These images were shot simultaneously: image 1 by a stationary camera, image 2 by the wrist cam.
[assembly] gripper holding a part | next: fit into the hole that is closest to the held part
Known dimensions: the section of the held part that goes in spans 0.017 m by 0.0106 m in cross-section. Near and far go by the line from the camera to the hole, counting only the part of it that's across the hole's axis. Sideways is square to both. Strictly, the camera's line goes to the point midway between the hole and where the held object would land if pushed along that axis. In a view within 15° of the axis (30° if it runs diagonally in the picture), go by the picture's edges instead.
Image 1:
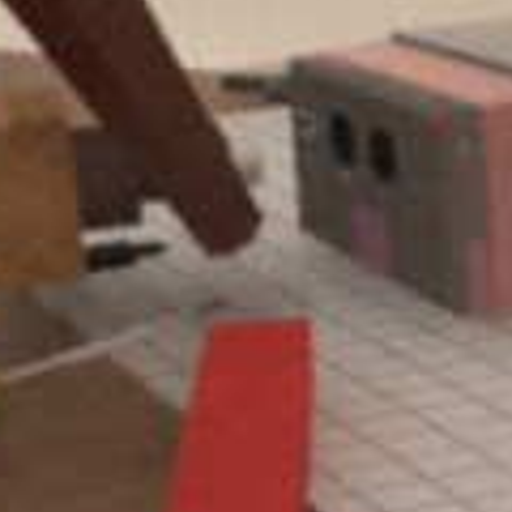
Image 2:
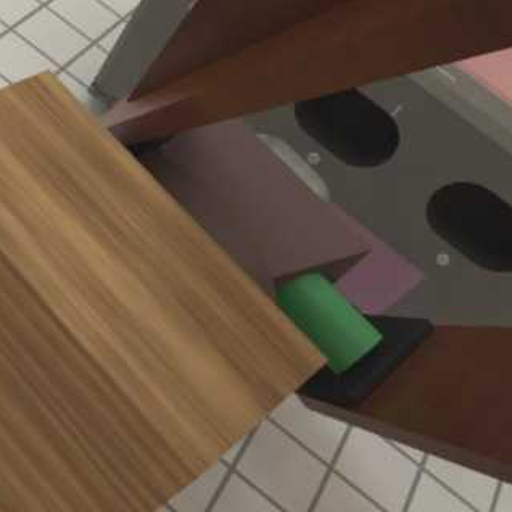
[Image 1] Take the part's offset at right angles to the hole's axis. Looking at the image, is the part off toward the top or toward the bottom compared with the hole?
It's off toward the bottom of the image.

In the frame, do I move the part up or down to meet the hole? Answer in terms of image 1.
up

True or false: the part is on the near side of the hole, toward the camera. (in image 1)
False

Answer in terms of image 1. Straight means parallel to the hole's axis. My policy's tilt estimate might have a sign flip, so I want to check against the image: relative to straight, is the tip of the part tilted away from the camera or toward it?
The tip is tilted toward the camera.
